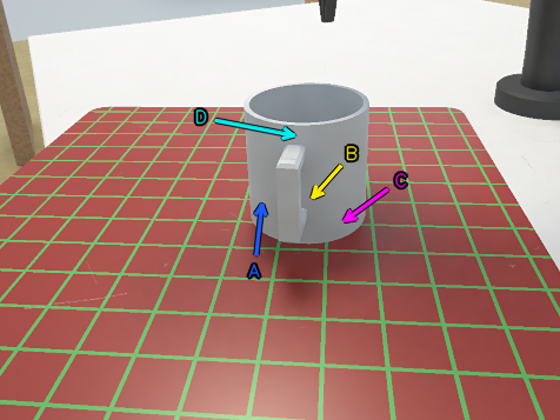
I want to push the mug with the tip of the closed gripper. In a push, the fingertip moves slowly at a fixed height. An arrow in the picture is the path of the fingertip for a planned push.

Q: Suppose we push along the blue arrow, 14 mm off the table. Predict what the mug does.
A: It slides, and turns clockwise by about 20° (seen from above).
